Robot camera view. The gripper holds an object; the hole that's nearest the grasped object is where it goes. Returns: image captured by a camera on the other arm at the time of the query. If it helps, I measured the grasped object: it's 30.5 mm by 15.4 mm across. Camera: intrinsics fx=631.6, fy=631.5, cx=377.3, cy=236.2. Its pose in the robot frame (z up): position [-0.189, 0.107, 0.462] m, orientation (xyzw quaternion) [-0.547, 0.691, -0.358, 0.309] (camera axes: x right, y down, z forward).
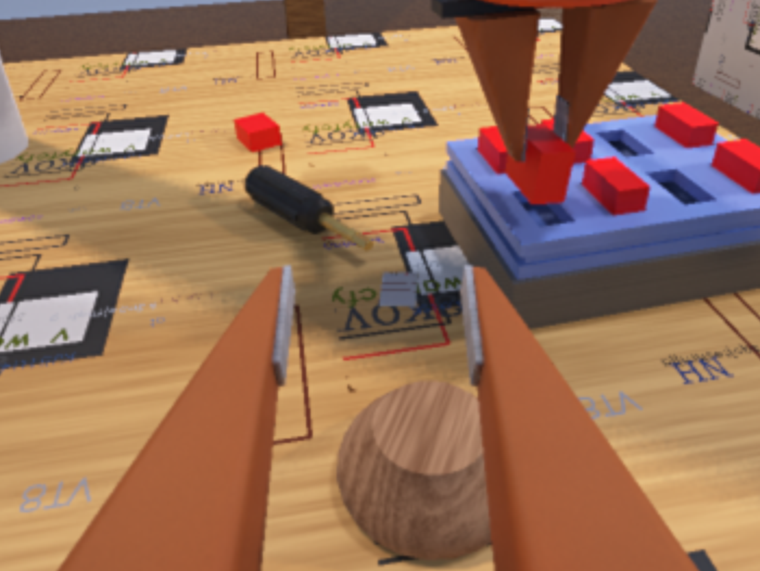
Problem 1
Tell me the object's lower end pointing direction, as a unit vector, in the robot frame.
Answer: [-0.02, 0.09, -1.00]
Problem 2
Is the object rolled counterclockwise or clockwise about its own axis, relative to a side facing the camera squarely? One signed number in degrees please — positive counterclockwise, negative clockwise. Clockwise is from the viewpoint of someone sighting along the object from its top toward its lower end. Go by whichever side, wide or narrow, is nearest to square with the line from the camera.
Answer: +29
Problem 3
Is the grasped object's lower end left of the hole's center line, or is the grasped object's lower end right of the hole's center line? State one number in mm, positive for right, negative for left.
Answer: -5
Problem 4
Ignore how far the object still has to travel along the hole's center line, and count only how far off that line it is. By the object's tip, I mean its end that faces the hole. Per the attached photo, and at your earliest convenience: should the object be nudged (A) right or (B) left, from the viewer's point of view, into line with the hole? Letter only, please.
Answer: A
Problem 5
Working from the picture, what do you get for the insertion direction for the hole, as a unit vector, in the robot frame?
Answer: [0.00, 0.00, -1.00]
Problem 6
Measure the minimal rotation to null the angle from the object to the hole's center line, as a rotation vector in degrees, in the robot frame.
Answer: [-5, -1, 0]
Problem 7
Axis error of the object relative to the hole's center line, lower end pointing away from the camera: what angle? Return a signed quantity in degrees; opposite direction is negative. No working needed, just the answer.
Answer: -3
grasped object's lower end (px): [533, 187]
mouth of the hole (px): [542, 206]
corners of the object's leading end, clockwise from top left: [504, 173], [535, 171], [564, 202], [531, 204]
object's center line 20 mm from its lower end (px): [541, 146]
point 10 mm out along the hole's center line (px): [544, 187]
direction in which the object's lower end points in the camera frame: [-0.05, 0.85, 0.52]
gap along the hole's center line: 11 mm
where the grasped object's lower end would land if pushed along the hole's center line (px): [531, 207]
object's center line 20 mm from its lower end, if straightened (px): [538, 146]
